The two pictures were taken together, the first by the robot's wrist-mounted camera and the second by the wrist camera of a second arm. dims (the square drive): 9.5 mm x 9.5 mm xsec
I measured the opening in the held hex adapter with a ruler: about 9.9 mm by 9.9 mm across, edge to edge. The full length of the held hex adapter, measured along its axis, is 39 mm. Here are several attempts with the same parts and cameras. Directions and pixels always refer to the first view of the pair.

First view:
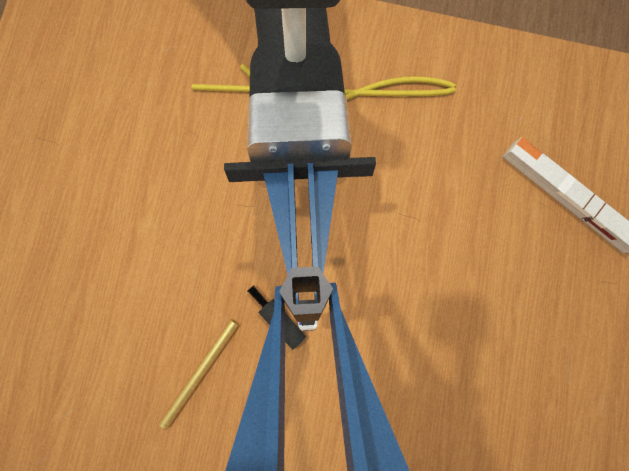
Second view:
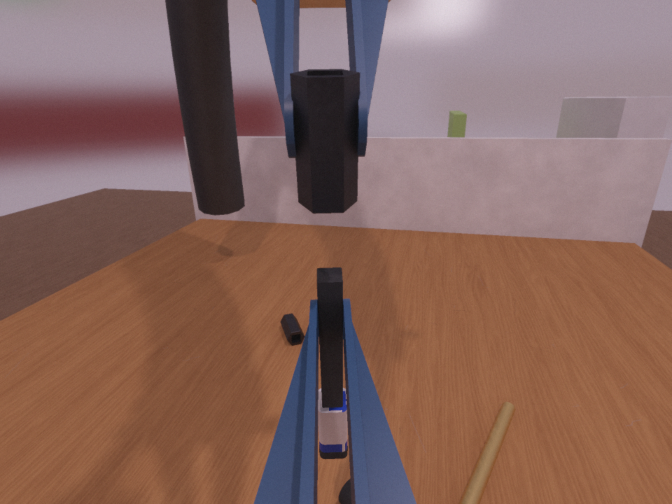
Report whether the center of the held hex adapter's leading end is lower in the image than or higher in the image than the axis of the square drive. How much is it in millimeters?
0.0 mm

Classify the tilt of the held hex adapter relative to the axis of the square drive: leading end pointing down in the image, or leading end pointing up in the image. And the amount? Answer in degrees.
0 degrees
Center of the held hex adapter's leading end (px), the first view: (306, 302)

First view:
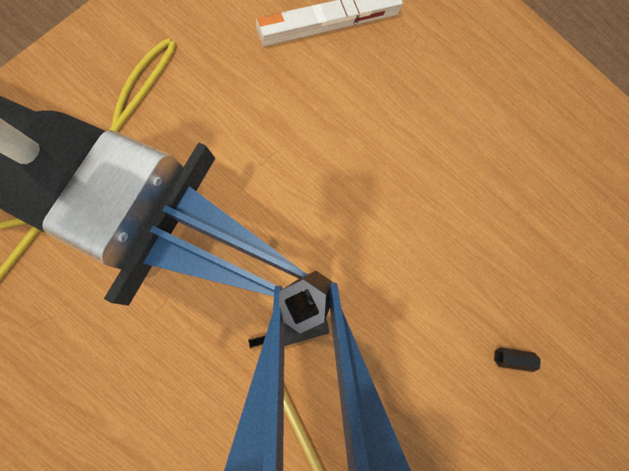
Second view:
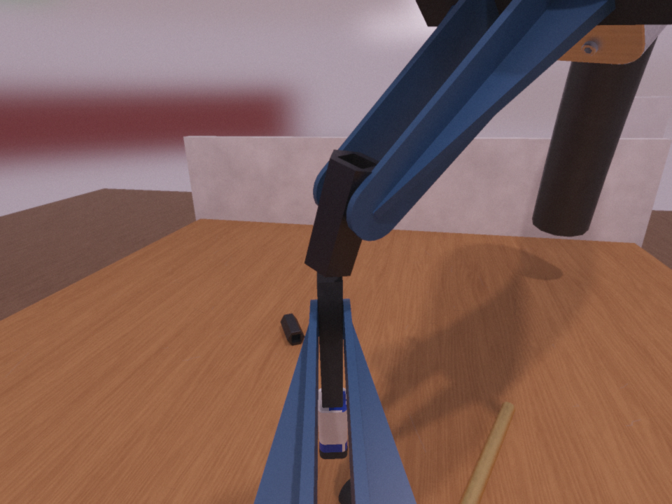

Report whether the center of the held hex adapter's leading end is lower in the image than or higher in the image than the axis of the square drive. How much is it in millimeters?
0.0 mm

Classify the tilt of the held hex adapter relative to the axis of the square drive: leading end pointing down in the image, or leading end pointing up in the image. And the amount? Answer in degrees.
Up, 13 degrees
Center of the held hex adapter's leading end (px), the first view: (314, 291)

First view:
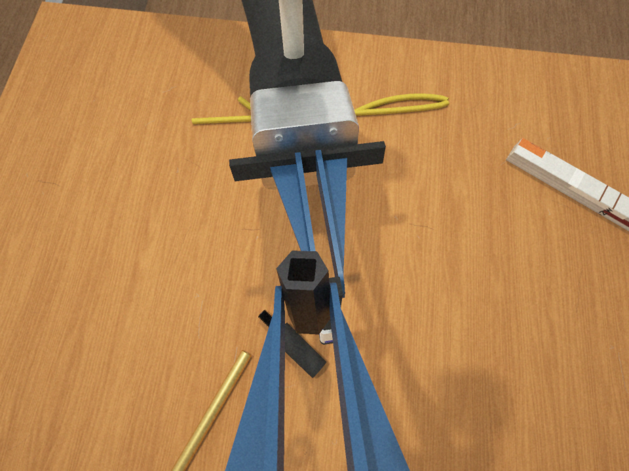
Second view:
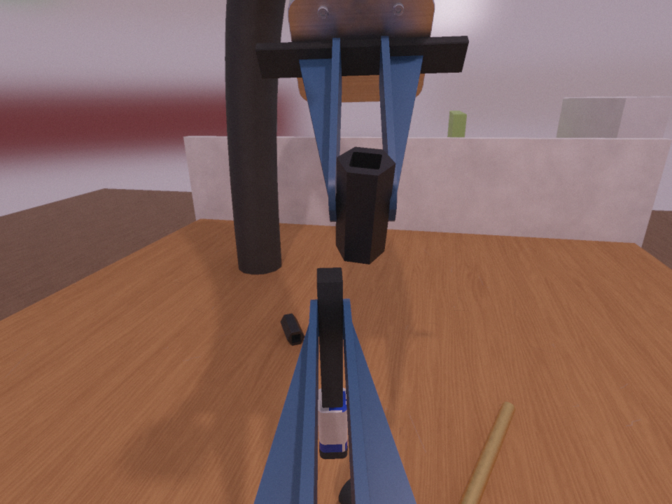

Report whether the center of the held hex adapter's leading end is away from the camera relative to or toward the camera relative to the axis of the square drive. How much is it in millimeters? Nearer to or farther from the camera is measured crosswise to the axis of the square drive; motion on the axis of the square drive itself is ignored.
Toward, 14.8 mm

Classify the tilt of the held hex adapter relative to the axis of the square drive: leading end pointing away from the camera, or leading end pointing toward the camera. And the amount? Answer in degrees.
Toward, 11 degrees
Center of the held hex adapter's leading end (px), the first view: (309, 316)
